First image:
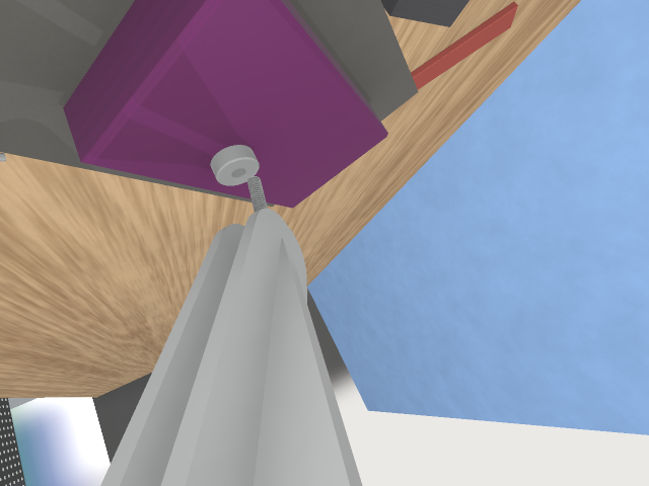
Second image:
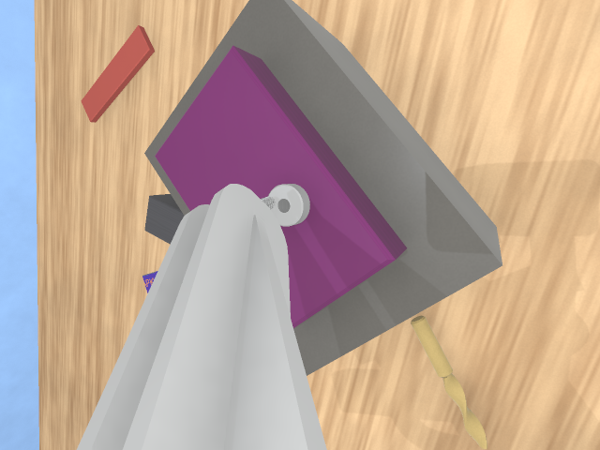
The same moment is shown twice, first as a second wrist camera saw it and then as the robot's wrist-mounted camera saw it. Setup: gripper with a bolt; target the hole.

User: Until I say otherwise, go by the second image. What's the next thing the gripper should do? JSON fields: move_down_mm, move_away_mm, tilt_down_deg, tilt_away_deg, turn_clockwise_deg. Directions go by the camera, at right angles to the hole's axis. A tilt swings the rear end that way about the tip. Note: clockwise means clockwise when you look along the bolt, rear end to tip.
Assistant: {"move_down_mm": 1.6, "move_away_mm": -3.0, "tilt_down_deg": -6, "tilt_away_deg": 10, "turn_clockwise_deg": 0}
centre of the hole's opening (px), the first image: [238, 173]
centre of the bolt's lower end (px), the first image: [253, 179]
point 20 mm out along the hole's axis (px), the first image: [267, 232]
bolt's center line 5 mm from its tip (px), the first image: [257, 194]
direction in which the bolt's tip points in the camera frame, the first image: [-0.28, -0.89, 0.35]
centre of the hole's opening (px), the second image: [283, 205]
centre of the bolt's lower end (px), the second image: [269, 202]
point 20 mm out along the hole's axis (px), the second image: [242, 213]
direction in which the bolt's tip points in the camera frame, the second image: [0.29, -0.21, 0.94]
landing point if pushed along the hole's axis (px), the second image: [274, 201]
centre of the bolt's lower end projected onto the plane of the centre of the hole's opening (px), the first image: [249, 171]

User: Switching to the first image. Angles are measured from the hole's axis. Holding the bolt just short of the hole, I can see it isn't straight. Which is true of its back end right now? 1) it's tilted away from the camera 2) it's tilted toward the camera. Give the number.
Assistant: 2

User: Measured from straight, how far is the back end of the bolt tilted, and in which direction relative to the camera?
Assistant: 5°, toward the camera

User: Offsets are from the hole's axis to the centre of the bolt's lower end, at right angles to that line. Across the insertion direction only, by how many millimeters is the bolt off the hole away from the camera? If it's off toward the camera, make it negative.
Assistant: +1.5 mm
